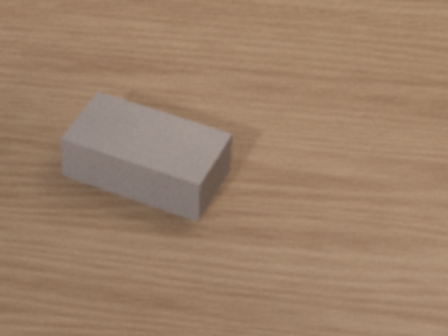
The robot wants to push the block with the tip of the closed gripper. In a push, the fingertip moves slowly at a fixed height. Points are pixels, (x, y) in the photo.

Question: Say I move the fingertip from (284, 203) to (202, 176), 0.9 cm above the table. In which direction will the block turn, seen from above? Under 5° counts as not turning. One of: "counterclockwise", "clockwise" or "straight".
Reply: straight
